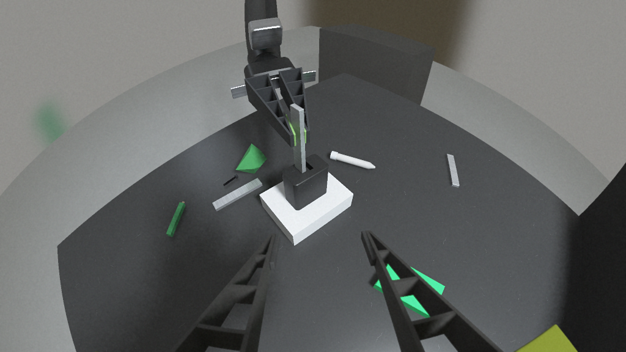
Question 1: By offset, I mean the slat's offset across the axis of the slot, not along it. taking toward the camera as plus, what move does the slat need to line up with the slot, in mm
-6 mm
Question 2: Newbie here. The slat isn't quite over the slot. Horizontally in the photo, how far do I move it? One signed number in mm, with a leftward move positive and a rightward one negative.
-10 mm
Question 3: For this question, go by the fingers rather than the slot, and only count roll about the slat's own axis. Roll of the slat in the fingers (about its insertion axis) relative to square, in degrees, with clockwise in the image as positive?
-19.2°
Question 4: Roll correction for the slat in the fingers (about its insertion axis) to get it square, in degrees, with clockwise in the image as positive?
19.2°
